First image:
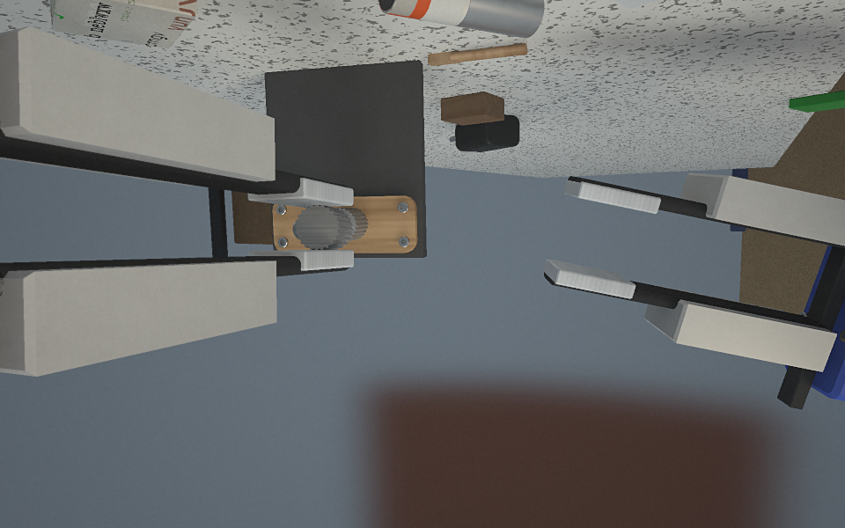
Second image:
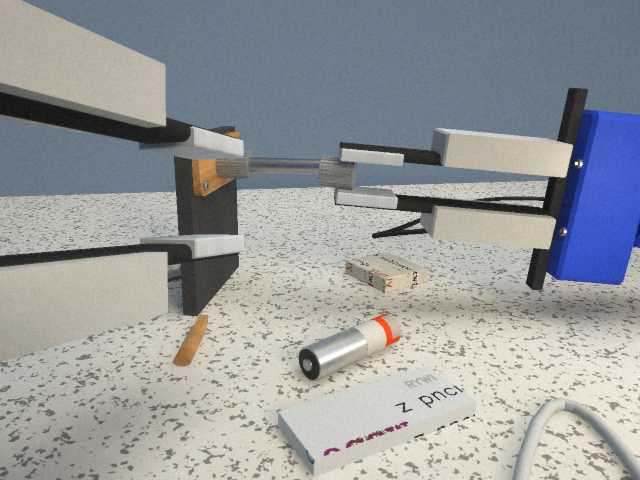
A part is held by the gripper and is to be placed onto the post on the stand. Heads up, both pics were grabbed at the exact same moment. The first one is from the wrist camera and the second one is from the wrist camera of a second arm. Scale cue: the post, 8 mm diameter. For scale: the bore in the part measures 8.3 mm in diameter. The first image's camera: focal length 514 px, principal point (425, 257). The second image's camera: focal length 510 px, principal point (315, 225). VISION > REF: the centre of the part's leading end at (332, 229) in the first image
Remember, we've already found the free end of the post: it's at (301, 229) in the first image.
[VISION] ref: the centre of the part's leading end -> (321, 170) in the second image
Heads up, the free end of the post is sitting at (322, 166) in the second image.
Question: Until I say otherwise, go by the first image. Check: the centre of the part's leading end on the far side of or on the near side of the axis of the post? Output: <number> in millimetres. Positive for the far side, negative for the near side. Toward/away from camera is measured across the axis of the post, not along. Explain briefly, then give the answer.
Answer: The first image: leading end at (332, 229), post at (301, 229)
The second image: leading end at (321, 170), post at (322, 166)
Let g be the gap along the axis, d the offset away from the first image's camera, and s the offset downward in the first image
s ≈ 1.2 mm
In the first image it looks -11.2 mm out along the axis: 0.43 g + 0.9 d - 0.01 s = -11.2
In the second image it looks -0.4 mm out along the axis: 0.99 g + 0.11 d - 0.03 s = -0.4
Solving: g = 1.1 mm, d = -12.9 mm
=> -12.9
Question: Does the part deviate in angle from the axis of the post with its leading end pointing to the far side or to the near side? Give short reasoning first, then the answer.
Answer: Leading end at (332, 229)
10 mm back along its center line: (323, 228)
If it were straight, that would be at (321, 230)
The difference has a component of 2.3 px to the near side
At about 2.66 px/mm, that's 2.3 / 2.66 = 0.9 mm
Its rear end leans asin(0.9 / 10) = 5° that way, so its leading end points to the far side
=> far side
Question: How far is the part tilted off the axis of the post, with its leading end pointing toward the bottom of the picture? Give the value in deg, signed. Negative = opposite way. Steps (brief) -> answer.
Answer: Leading end at (332, 229)
10 mm back along its center line: (323, 228)
If it were straight, that would be at (321, 230)
The difference has a component of 2.1 px toward the top of the picture
At about 2.85 px/mm, that's 2.1 / 2.85 = 0.7 mm
Its rear end leans asin(0.7 / 10) = 4° that way, so its leading end points toward the bottom of the picture
=> 4
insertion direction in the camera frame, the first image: [0.21, -0.10, 0.97]
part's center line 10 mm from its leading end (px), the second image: (340, 173)
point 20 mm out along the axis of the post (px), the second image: (360, 168)
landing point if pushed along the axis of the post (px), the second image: (319, 170)
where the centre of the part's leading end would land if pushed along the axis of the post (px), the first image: (333, 229)
